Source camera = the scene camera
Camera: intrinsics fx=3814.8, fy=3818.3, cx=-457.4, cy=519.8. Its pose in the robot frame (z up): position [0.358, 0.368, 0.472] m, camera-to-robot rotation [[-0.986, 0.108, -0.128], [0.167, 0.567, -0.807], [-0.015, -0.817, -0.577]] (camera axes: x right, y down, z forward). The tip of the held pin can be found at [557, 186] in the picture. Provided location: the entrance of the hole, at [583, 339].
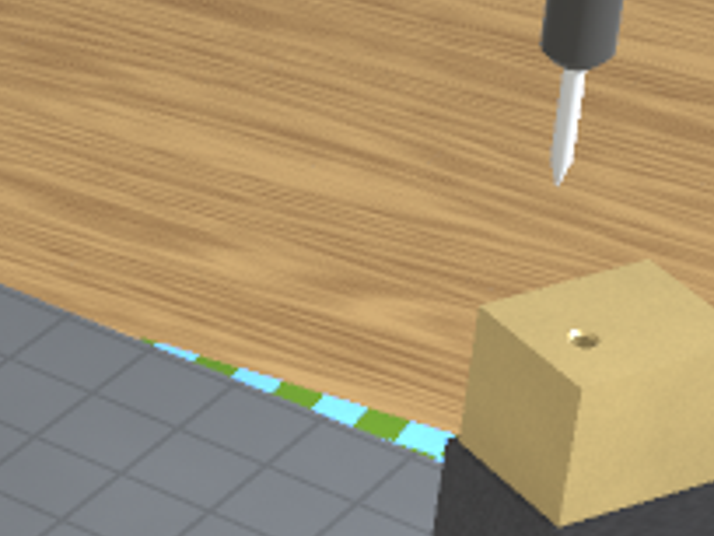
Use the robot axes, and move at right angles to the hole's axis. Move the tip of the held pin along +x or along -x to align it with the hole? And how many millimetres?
3.6 mm -x
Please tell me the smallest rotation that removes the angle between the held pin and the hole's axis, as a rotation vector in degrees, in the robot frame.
[1, -1, 0]
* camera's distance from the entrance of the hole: 60.7 cm
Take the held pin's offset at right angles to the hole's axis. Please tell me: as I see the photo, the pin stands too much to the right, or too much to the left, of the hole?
Too much to the left
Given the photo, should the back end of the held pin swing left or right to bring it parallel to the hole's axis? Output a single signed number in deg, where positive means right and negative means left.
0.5
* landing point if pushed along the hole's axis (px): [537, 309]
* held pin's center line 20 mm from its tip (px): [574, 70]
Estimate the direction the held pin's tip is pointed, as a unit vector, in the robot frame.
[-0.02, -0.01, -1.00]
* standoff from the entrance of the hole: 22.0 mm
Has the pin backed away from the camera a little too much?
Yes
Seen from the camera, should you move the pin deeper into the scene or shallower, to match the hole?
Shallower
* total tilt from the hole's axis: 1.2 degrees
